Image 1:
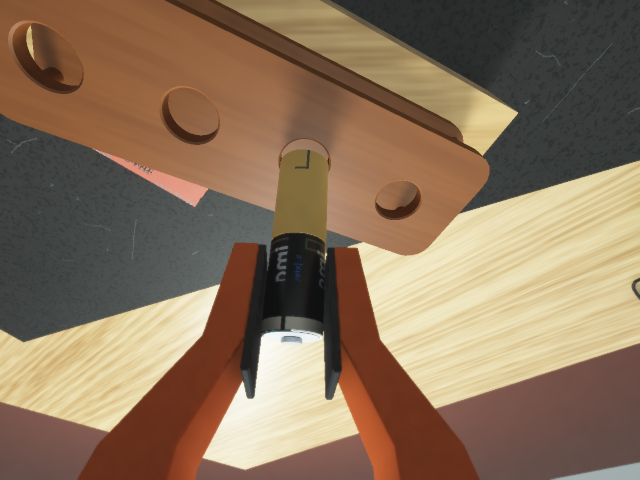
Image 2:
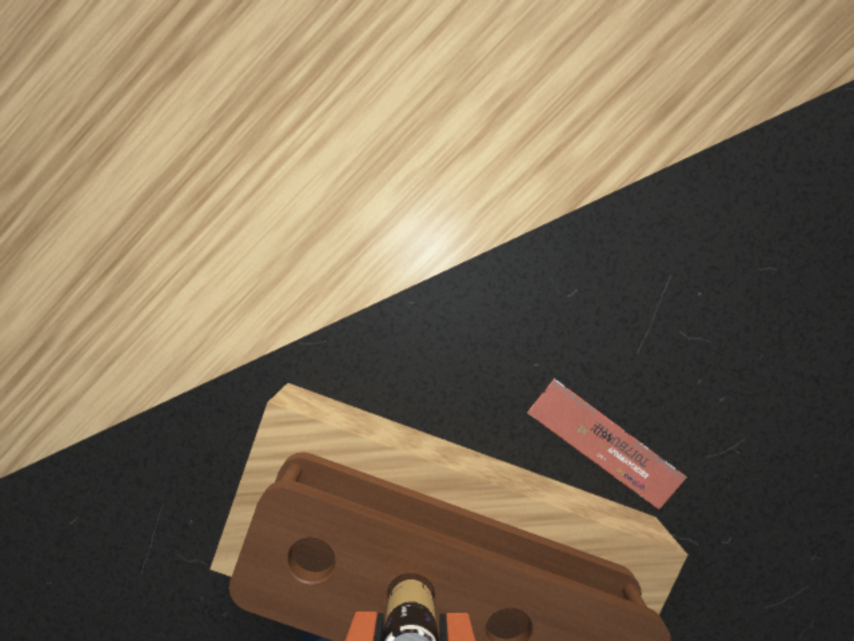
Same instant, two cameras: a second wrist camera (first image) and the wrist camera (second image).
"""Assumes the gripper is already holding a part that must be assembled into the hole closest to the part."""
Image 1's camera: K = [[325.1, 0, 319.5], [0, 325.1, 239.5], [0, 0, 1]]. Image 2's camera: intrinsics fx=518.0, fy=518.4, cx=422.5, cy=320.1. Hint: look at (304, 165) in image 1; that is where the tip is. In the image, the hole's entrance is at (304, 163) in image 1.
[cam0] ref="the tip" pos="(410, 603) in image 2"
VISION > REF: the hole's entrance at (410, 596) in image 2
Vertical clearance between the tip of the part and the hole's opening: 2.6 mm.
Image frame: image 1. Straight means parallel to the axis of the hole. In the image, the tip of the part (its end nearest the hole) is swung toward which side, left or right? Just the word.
right
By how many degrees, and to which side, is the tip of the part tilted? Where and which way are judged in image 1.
2° to the right
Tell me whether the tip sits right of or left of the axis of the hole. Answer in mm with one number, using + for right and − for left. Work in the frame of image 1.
0.0
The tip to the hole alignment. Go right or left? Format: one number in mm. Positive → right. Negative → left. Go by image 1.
0.0
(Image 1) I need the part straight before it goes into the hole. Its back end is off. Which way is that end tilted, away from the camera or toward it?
Away from the camera.
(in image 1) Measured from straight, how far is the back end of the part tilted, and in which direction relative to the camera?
23°, away from the camera
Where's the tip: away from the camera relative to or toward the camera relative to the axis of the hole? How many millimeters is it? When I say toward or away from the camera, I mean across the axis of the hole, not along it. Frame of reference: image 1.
0.7 mm toward
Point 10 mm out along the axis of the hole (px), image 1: (304, 180)
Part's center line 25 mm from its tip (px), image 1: (299, 239)
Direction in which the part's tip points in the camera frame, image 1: [0.04, -0.89, 0.45]
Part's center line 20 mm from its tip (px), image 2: (410, 623)
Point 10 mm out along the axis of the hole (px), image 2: (409, 618)
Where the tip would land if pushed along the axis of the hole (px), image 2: (411, 598)
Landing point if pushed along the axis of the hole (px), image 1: (304, 161)
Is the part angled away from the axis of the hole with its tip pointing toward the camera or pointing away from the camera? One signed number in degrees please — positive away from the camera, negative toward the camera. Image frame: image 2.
23
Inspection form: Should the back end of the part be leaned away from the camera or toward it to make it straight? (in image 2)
The back end should be leaned 23° away from the camera.
